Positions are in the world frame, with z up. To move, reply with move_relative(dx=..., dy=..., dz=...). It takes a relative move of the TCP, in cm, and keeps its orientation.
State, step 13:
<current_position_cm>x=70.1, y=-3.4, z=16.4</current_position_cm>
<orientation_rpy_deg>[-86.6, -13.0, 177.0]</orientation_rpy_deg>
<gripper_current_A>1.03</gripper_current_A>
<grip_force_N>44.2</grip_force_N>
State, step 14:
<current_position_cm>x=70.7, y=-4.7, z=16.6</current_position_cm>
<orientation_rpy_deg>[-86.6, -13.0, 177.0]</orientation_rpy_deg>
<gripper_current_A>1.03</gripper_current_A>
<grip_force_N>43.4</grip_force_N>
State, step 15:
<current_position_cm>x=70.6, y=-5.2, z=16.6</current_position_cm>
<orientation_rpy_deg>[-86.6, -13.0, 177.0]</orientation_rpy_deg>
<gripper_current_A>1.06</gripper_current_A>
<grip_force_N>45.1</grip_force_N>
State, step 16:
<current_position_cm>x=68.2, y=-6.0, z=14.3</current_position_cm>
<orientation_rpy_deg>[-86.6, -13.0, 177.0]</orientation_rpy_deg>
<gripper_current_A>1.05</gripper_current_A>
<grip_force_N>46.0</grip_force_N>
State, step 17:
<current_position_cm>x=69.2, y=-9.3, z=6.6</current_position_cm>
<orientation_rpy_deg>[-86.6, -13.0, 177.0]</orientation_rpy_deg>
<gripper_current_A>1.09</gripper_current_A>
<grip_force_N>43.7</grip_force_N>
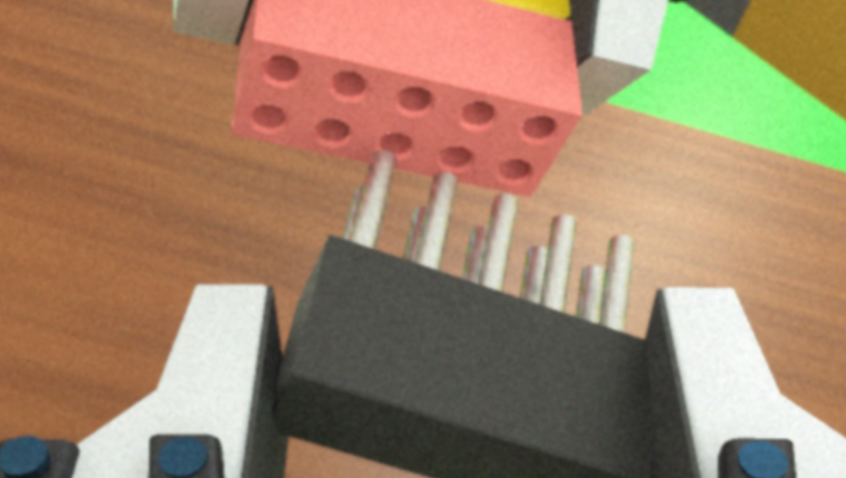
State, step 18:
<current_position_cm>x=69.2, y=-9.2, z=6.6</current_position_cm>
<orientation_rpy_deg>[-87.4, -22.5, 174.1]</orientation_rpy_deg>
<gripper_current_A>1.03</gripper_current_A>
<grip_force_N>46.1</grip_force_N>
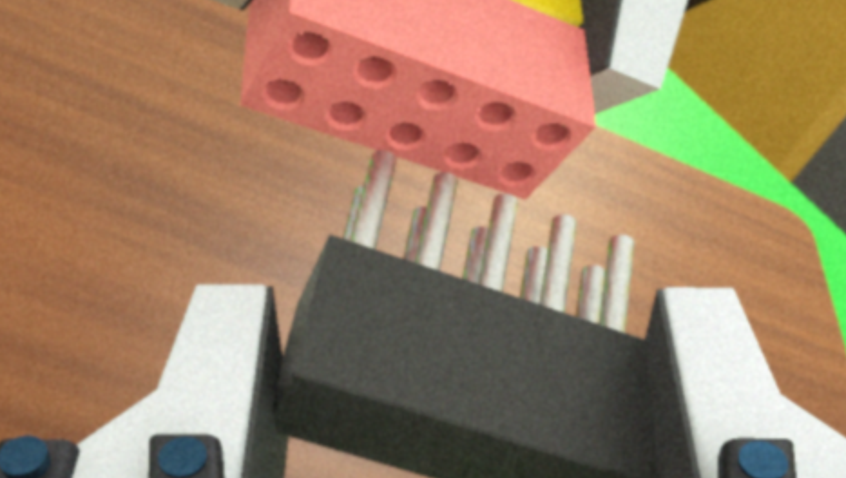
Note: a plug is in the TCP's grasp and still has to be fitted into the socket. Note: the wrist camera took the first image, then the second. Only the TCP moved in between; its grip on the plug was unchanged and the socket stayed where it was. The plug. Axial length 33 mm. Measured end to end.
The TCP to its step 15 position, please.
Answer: move_relative(dx=1.4, dy=4.0, dz=10.0)
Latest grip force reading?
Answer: 46.1 N
